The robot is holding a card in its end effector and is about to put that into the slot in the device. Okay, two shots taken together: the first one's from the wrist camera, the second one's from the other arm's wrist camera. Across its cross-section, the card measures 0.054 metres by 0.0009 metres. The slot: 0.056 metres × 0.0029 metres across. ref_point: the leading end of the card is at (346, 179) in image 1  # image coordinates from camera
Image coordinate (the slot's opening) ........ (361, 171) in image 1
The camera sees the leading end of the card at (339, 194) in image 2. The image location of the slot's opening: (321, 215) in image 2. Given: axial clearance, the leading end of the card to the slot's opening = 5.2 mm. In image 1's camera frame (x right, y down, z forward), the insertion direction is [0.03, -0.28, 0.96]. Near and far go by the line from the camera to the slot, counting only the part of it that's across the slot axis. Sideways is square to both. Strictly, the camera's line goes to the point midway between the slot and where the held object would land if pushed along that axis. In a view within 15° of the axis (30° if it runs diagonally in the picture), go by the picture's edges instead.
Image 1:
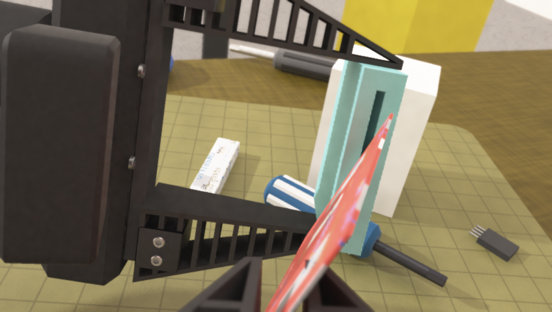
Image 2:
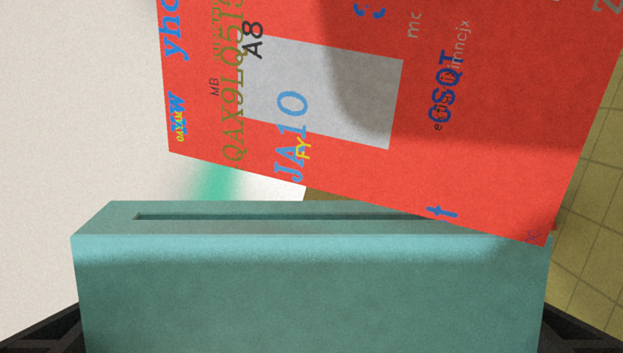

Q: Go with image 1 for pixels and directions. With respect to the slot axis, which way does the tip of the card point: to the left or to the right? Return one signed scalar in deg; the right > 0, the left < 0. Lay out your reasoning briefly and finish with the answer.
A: Tip at (346, 179)
50 mm back along its center line: (312, 249)
If it were straight, that would be at (371, 250)
The difference has a component of 55.0 px to the left
At about 4.26 px/mm, that's 55.0 / 4.26 = 12.9 mm
Its back end leans asin(12.9 / 50) = 15° that way, so its tip points to the right
Answer: +15
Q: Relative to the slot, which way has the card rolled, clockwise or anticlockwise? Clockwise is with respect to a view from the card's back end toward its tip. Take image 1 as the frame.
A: clockwise
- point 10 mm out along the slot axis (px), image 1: (365, 180)
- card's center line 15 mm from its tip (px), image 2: (351, 94)
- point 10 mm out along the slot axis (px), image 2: (322, 151)
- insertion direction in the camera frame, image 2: [0.00, 0.96, 0.29]
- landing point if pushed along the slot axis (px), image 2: (339, 228)
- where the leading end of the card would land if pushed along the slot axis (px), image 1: (344, 174)
